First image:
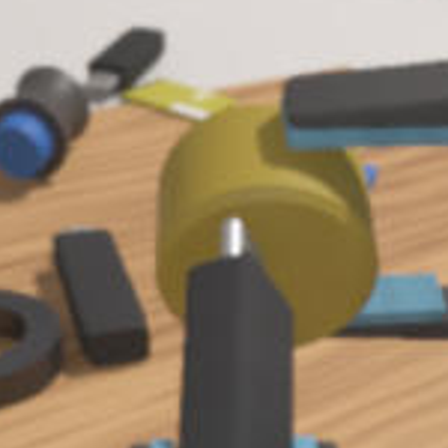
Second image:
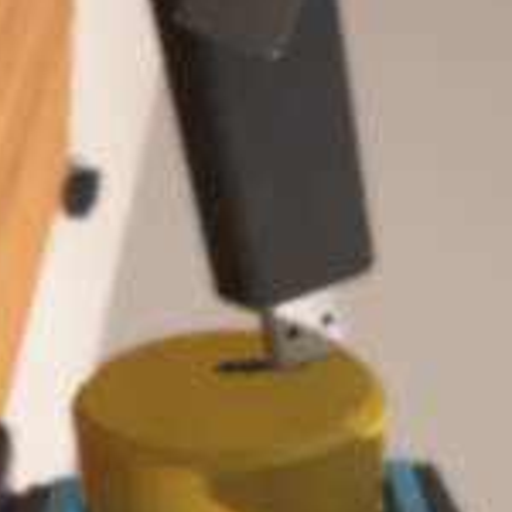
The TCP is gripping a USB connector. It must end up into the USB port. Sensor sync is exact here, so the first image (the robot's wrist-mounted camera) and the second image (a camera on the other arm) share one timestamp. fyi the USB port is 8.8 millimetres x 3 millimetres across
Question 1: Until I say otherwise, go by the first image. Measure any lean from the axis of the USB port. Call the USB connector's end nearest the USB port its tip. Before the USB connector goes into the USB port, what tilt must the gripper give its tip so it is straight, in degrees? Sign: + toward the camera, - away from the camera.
-9°

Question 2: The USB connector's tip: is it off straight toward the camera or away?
Toward, by 9°.

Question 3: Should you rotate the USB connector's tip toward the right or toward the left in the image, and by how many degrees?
Toward the left, 3°

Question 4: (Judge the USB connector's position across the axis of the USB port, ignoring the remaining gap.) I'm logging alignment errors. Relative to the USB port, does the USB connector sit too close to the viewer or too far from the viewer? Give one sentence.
It sits too close to the viewer.

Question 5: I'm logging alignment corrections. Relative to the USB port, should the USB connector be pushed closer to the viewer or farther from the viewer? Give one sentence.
It should be pushed farther from the viewer.

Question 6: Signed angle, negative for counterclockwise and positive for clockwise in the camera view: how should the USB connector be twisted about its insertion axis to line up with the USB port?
26°

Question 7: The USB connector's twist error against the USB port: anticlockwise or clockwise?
The twist error is anticlockwise.
